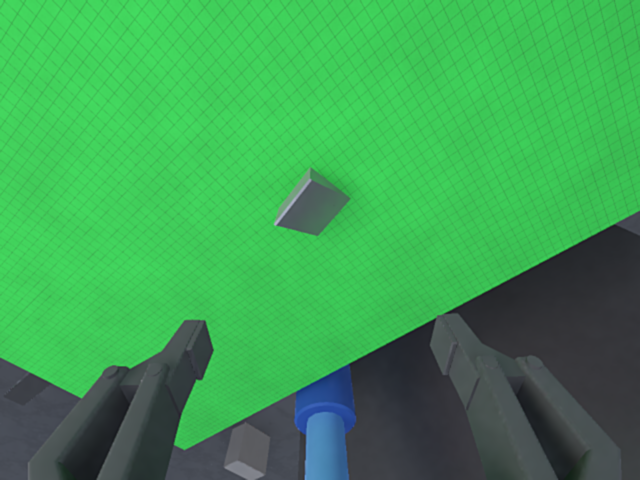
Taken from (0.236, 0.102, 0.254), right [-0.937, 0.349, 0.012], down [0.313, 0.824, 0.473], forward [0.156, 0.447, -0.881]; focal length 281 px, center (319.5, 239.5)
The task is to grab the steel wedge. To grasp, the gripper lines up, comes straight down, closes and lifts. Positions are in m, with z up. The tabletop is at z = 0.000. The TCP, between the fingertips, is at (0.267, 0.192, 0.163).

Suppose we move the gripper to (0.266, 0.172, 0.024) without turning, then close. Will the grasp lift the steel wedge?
No

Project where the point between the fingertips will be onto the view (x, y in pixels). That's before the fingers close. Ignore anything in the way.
(312, 190)

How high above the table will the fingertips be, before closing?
0.024 m

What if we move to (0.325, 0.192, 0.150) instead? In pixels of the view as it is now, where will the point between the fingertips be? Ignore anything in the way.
(217, 341)

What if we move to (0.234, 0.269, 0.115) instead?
(403, 342)
